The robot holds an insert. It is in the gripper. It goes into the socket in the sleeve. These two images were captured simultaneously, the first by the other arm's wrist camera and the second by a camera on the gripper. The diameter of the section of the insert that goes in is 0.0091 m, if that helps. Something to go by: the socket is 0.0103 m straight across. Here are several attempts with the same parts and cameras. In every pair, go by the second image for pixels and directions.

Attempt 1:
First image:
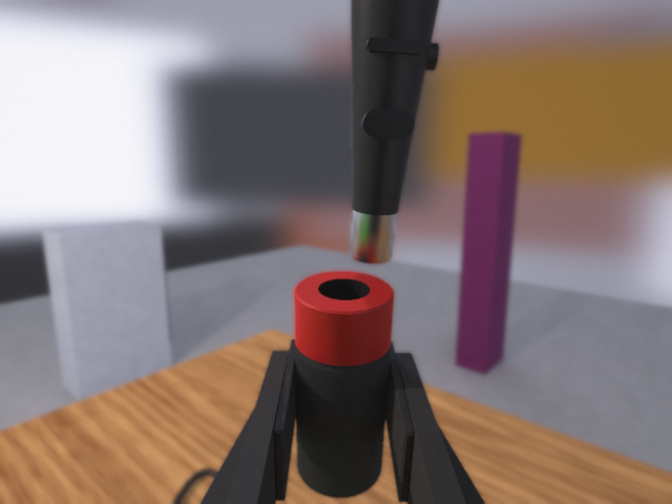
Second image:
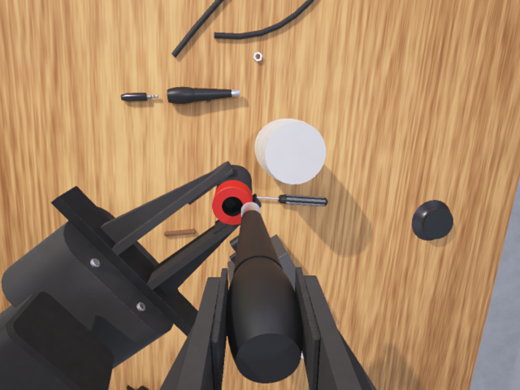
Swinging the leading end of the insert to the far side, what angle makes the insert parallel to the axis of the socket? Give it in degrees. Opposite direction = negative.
1

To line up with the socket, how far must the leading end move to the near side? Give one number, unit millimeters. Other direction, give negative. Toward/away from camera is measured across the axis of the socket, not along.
0
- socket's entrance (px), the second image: (232, 206)

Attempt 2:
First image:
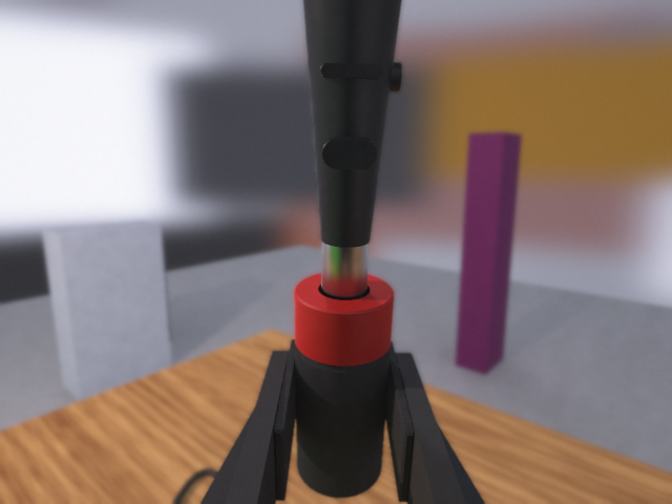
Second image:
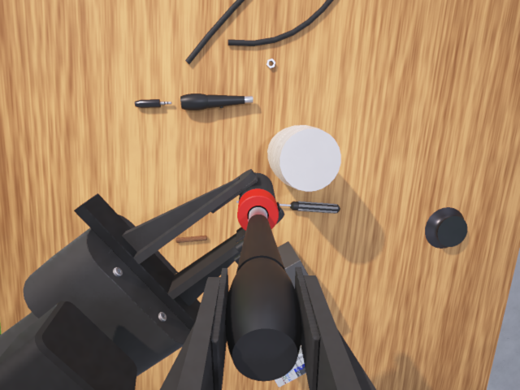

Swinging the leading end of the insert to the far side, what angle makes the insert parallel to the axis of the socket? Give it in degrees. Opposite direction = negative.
0

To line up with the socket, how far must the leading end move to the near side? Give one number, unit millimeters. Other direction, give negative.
0
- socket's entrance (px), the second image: (258, 215)
